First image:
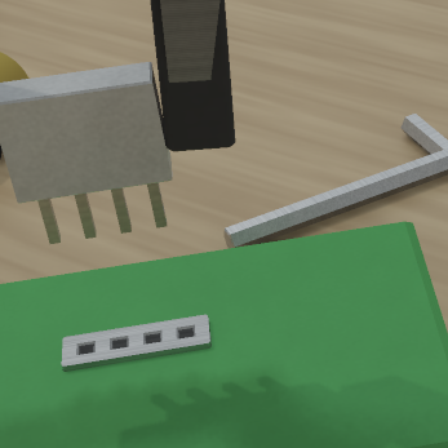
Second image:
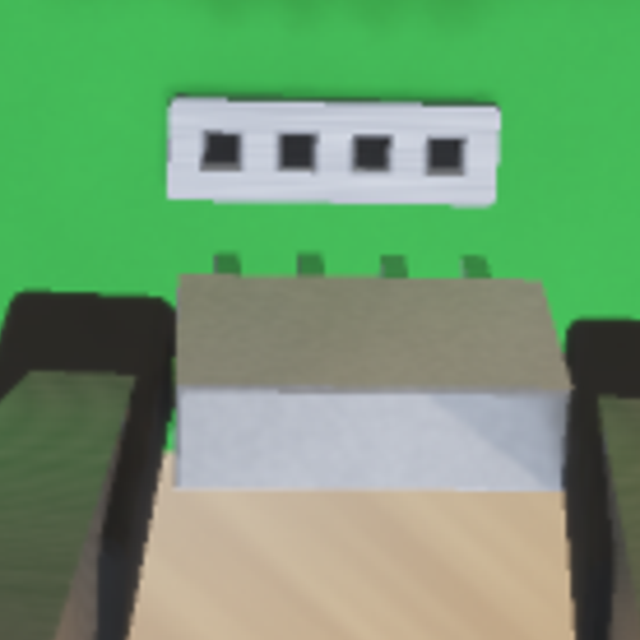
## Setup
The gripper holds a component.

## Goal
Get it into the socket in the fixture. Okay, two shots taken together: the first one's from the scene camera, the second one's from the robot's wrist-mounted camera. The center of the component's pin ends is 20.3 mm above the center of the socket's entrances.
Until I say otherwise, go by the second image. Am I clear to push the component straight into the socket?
Yes. It's lined up and straight, so push it straight in.
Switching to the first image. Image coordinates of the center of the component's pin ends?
(108, 232)
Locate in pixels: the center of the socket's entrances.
(136, 339)
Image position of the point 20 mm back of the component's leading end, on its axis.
(78, 111)
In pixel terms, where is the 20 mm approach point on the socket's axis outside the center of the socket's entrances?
(109, 232)
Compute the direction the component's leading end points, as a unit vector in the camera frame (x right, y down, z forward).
[0.07, 0.79, 0.61]
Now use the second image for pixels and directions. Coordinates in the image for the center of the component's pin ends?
(350, 265)
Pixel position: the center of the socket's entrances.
(334, 153)
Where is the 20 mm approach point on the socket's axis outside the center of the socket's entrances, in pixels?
(348, 268)
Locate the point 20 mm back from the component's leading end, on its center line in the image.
(369, 404)
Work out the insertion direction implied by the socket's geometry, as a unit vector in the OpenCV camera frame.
[-0.12, -0.26, 0.96]
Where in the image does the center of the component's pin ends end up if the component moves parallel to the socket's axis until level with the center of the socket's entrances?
(335, 148)
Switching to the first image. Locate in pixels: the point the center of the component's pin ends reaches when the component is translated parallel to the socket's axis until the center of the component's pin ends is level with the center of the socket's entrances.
(135, 341)
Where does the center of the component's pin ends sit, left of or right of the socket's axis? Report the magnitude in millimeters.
0 mm
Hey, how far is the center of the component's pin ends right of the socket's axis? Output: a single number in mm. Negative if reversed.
0
